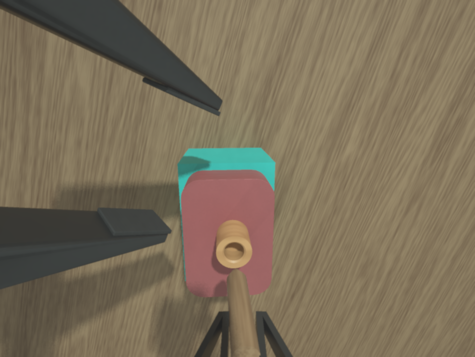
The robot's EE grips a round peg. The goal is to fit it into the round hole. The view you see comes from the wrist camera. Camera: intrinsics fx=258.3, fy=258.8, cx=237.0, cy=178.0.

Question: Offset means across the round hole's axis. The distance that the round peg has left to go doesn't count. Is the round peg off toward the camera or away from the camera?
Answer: away from the camera
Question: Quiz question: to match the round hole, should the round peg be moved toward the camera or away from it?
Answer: Toward it
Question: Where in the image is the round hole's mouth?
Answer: (234, 252)
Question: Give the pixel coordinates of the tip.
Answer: (235, 272)
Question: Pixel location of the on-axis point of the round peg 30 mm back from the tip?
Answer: (243, 337)
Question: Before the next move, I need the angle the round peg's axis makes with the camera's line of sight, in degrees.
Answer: 34 degrees
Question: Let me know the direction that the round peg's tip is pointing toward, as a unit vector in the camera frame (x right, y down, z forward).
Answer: [-0.08, -0.23, 0.97]
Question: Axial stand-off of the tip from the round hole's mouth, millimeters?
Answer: 11.5 mm
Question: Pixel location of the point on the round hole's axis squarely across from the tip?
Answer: (235, 268)
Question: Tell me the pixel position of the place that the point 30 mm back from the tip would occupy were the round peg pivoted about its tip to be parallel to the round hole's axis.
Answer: (242, 341)
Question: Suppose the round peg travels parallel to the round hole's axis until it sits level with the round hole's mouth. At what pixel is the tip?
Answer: (234, 256)
